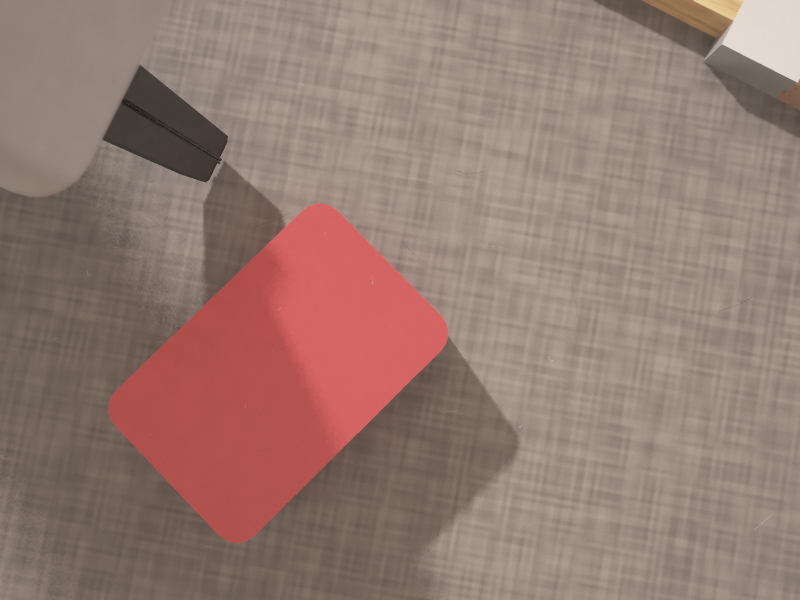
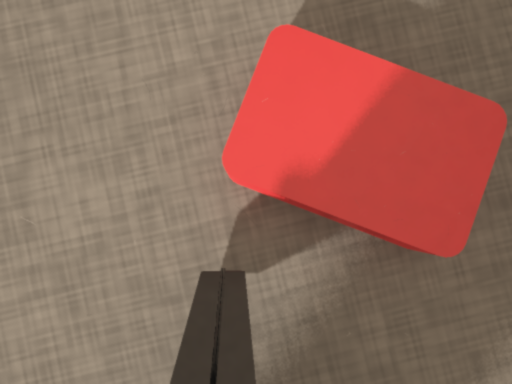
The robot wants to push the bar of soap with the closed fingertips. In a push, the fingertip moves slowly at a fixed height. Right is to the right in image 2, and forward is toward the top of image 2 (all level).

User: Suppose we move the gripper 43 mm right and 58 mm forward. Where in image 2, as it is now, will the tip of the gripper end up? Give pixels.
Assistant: (336, 128)

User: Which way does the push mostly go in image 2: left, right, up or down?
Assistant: up

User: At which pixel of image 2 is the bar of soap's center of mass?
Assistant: (355, 146)

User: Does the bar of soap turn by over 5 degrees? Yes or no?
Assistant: Yes
